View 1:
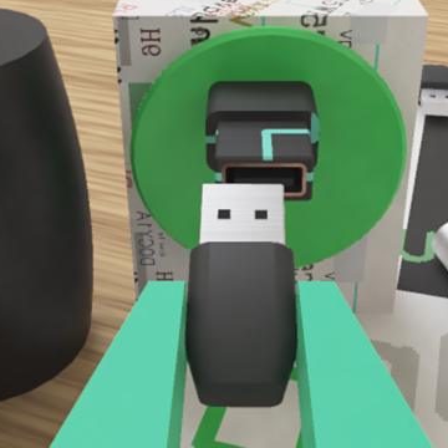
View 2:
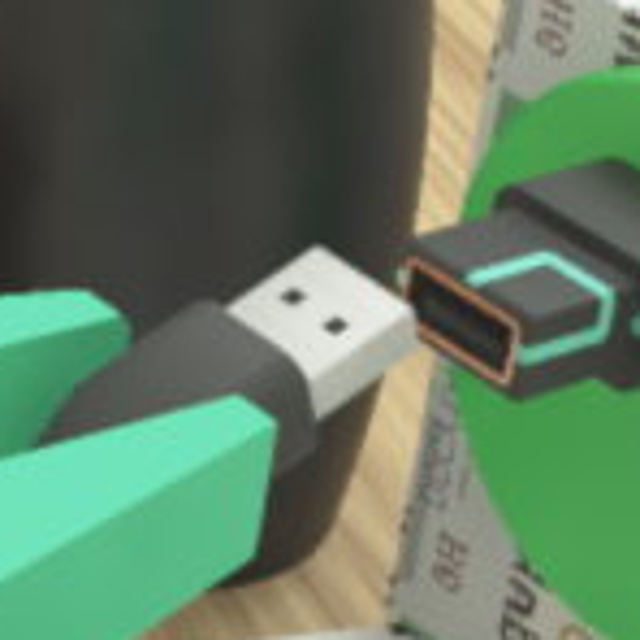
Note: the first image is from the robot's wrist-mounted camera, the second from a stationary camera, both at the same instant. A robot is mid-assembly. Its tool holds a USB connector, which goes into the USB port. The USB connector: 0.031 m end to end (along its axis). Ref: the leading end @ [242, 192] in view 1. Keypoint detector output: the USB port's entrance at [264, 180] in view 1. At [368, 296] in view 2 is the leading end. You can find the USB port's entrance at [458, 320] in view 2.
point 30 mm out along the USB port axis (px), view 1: [270, 300]
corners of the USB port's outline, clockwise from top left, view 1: [225, 166], [303, 166], [302, 193], [225, 193]
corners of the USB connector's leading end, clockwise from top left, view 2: [317, 244], [415, 308], [420, 349], [323, 284]
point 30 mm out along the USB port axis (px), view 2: [190, 401]
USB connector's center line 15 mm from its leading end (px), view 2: [232, 390]
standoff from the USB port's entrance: 7.7 mm
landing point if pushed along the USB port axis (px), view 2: [435, 276]
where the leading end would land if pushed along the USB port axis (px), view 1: [242, 166]
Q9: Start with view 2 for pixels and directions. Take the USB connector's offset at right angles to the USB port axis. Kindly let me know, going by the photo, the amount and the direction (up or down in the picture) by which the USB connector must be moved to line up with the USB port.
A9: Down, 4.0 mm
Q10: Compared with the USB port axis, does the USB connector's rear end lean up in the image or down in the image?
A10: down
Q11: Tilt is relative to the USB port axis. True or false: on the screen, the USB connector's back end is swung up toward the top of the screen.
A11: False
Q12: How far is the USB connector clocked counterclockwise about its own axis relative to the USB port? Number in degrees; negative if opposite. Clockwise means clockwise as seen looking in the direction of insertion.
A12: 0
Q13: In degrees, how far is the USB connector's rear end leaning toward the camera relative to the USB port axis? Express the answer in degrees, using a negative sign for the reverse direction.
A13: -14
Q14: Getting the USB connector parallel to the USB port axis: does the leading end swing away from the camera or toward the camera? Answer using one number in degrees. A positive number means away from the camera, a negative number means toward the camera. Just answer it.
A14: 14
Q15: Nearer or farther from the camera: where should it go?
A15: nearer
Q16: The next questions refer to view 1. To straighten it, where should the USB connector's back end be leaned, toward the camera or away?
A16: It should be leaned toward the camera.
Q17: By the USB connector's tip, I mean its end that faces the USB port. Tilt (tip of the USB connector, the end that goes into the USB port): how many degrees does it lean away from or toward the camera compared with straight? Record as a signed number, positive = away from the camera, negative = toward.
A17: -21°
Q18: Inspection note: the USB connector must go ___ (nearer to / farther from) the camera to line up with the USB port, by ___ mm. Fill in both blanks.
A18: Farther from, 2.5 mm
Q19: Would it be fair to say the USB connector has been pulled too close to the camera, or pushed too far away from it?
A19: pulled
